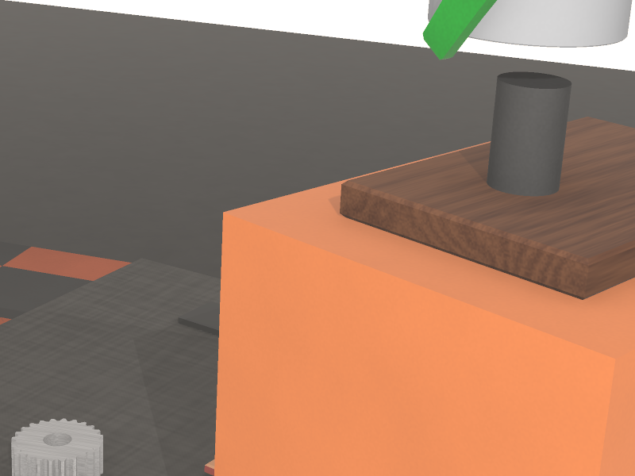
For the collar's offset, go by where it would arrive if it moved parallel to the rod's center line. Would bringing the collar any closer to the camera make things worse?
No
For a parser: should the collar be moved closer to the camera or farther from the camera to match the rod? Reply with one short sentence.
It should be moved closer to the camera.
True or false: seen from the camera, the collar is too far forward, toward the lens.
False
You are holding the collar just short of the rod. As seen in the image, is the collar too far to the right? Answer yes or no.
No
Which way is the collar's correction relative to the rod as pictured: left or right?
Right
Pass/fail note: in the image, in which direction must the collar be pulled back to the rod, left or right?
Right
